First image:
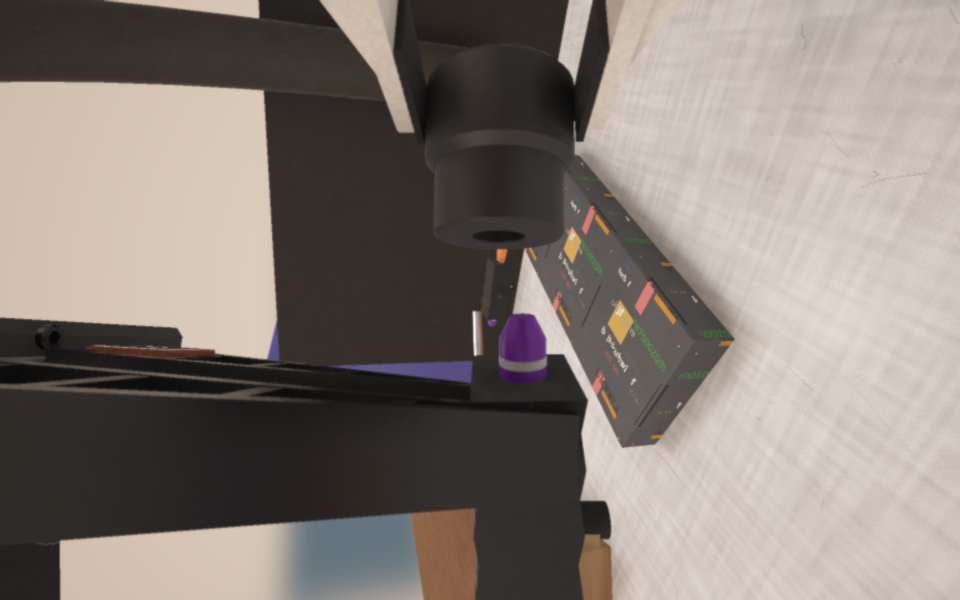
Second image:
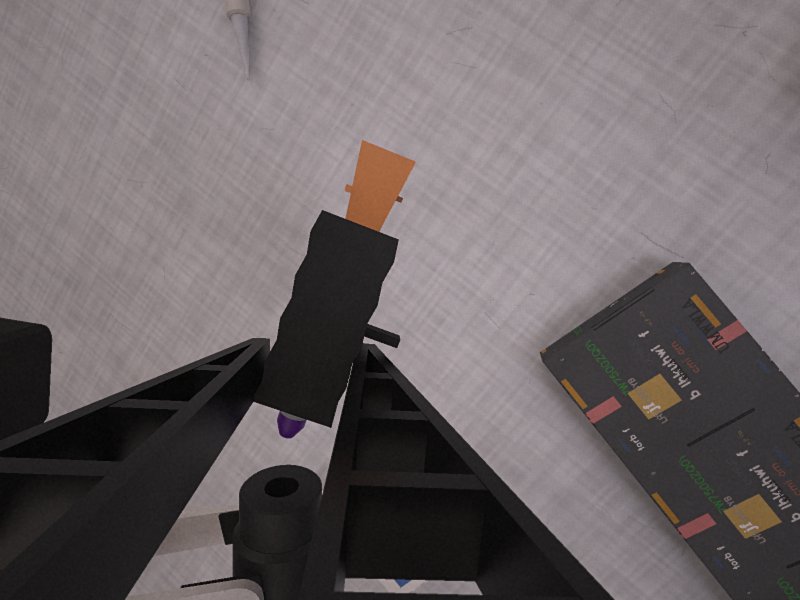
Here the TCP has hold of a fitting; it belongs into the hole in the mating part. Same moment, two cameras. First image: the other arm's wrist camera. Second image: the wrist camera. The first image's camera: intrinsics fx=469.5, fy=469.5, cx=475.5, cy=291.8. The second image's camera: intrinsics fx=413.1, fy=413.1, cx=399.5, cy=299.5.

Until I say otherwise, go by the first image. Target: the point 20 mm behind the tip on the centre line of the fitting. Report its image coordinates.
(523, 443)

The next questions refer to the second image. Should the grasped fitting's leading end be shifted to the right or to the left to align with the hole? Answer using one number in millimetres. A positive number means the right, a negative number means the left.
-0.9

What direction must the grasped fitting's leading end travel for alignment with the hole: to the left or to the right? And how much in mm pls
0.9 mm left

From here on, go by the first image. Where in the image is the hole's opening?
(498, 237)

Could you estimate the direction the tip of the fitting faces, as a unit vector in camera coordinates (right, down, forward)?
[-0.02, -0.98, -0.19]

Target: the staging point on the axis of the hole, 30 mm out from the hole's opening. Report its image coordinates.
(496, 446)

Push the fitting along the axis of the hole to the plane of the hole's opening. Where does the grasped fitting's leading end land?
(523, 237)

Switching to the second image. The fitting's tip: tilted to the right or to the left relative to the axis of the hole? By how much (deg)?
17 deg left

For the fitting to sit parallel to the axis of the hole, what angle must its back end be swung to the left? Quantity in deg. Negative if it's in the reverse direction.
+17

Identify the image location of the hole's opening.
(281, 486)

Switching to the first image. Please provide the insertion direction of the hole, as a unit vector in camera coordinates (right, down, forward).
[0.02, -0.99, 0.11]

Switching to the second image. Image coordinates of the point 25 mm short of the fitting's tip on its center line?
(320, 341)

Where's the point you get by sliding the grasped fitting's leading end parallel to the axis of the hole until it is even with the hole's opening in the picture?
(285, 477)

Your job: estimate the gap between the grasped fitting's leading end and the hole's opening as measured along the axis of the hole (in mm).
11.6

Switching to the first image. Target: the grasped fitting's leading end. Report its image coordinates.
(522, 316)

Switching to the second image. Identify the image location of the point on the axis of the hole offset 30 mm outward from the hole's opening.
(283, 367)

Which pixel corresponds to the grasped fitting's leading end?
(286, 434)

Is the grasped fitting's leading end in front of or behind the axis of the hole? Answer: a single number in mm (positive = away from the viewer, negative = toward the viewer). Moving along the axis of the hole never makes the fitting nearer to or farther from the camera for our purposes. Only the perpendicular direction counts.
+3.5
